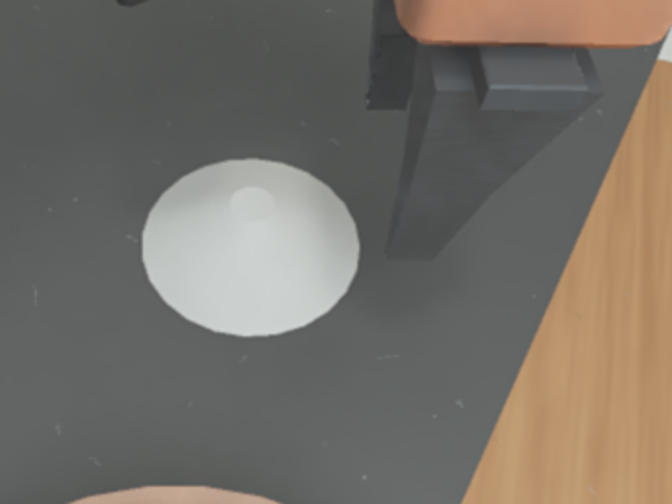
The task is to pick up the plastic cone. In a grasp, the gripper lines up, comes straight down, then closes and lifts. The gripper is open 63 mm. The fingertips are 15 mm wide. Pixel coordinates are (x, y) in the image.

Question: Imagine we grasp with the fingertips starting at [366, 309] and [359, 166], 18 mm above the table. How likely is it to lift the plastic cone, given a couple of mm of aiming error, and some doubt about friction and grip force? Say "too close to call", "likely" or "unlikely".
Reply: unlikely
